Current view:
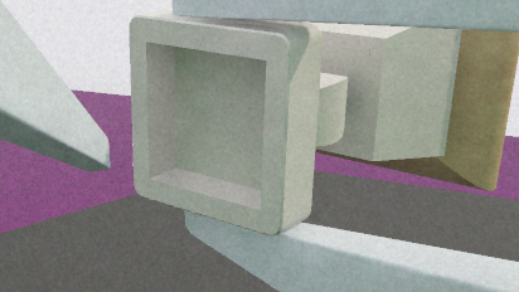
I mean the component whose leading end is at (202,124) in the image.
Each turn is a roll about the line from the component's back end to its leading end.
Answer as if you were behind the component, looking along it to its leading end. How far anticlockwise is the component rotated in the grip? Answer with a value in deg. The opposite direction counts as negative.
4
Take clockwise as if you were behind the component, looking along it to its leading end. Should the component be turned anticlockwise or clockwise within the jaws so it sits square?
Clockwise
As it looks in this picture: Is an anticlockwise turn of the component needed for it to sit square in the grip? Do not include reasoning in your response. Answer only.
Yes
